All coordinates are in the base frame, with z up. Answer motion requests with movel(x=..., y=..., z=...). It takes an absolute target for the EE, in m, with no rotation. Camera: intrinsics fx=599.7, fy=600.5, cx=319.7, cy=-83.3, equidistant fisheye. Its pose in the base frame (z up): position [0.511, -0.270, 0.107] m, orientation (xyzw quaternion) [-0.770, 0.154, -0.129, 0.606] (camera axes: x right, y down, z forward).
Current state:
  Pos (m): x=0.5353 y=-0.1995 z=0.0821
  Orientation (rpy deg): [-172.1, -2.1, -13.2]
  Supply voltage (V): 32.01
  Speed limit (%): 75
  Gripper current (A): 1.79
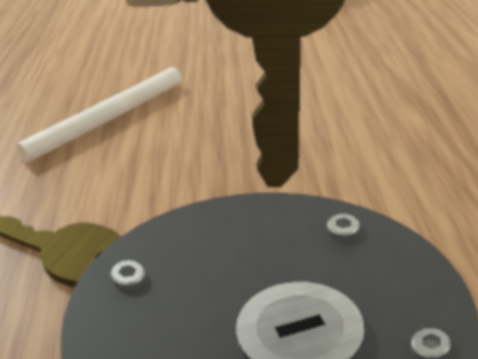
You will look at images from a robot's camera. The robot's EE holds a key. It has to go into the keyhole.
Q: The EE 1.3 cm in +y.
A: movel(x=0.5353, y=-0.1865, z=0.0821)
